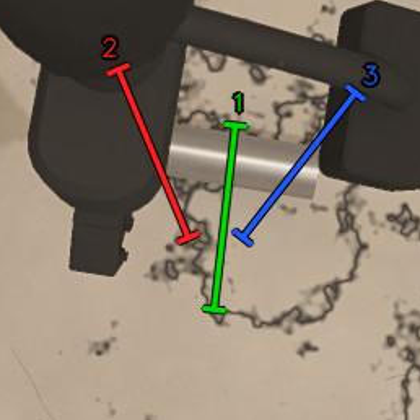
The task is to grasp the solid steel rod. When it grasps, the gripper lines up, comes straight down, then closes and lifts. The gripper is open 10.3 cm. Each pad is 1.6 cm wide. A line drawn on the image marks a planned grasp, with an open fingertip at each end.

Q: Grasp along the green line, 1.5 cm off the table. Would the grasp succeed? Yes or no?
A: Yes
